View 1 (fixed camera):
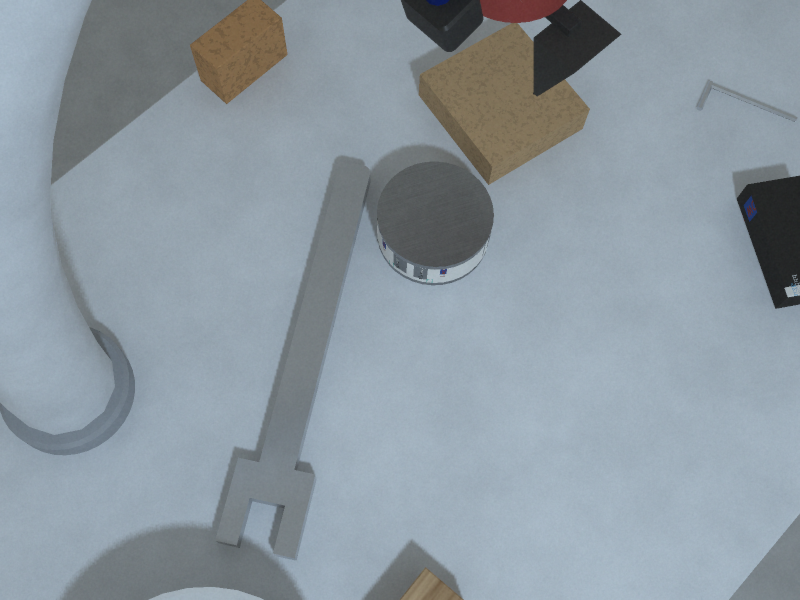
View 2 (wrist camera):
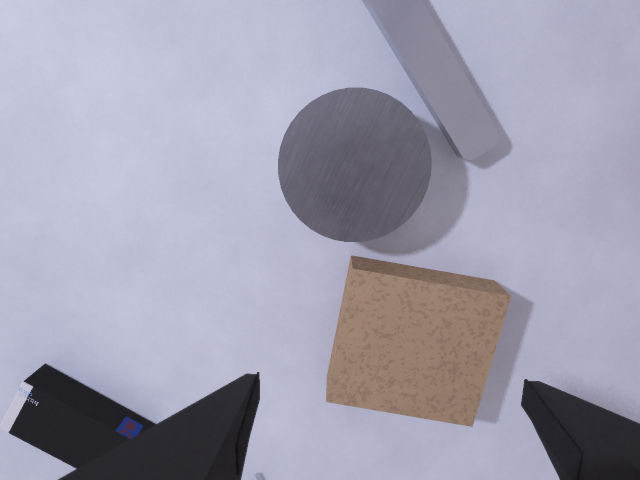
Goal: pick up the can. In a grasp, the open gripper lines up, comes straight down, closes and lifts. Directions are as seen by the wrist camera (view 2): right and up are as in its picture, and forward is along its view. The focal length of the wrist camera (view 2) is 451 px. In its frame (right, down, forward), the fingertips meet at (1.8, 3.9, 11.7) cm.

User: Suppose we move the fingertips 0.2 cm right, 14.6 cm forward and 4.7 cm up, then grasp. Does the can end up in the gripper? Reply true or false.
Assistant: false
